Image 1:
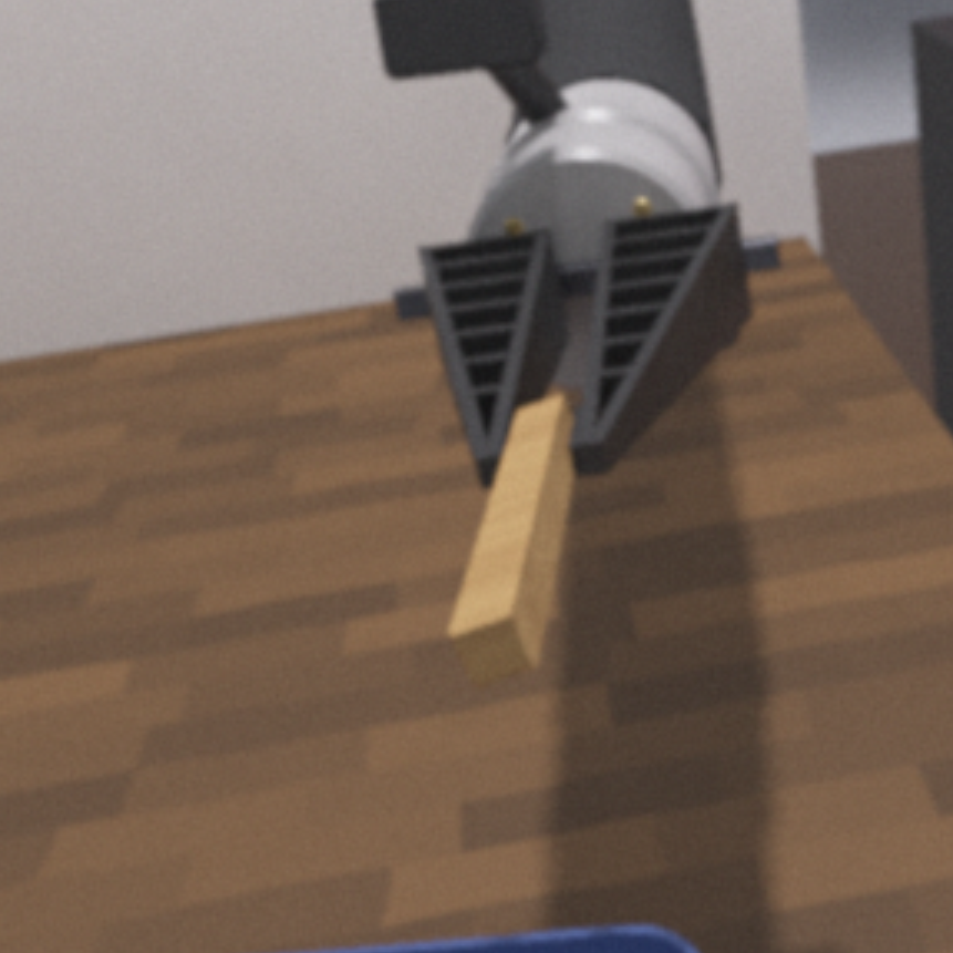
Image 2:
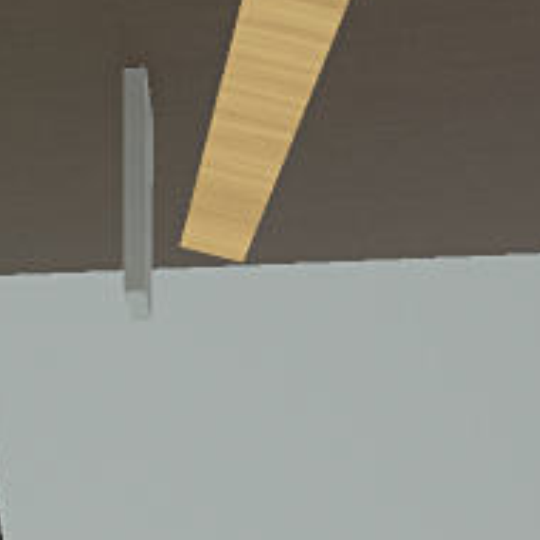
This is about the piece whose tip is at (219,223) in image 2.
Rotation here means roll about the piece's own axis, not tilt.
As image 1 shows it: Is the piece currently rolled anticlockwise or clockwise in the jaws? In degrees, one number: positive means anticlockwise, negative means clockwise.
13
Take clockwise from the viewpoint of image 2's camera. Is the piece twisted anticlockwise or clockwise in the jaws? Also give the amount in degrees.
clockwise, 13 deg
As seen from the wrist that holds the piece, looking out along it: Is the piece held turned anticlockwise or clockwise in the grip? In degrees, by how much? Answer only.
clockwise, 13 deg
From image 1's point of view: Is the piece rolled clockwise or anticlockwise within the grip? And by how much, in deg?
anticlockwise, 13 deg
